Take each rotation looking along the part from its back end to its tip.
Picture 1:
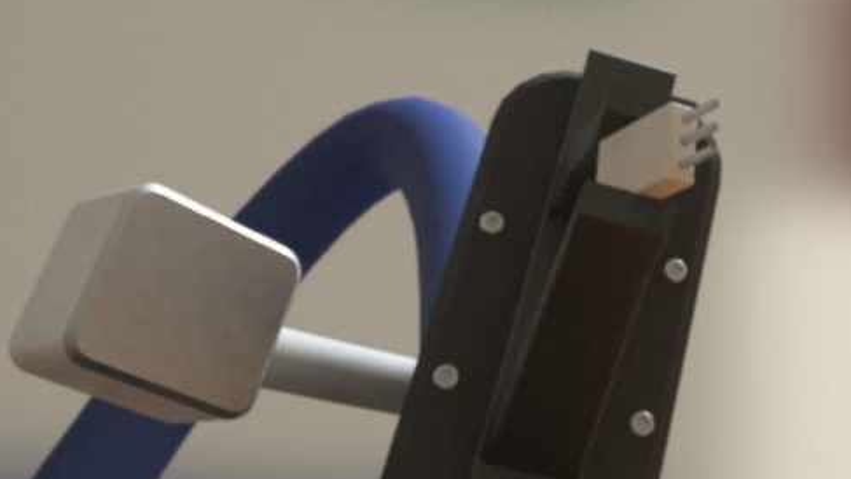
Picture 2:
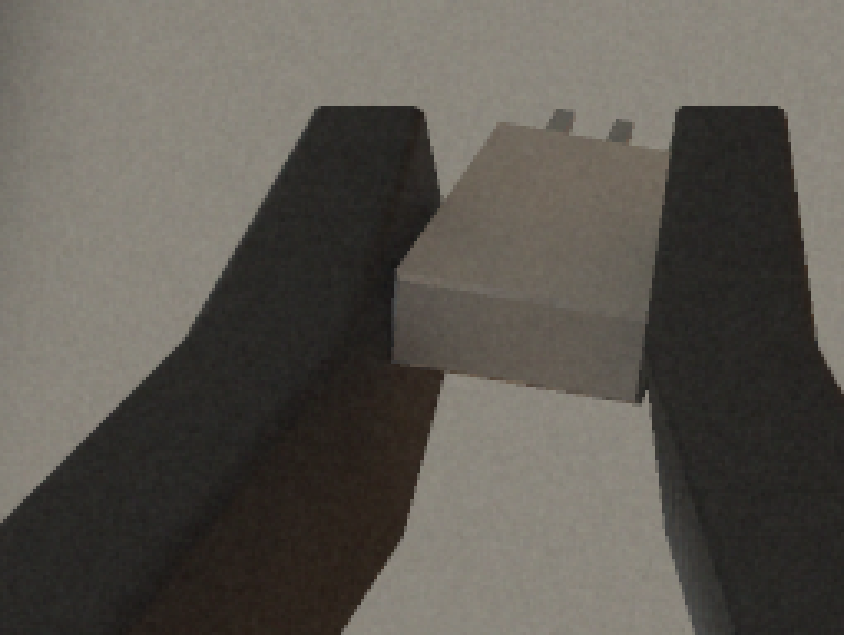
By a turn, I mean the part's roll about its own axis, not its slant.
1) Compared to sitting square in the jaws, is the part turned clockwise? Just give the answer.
yes
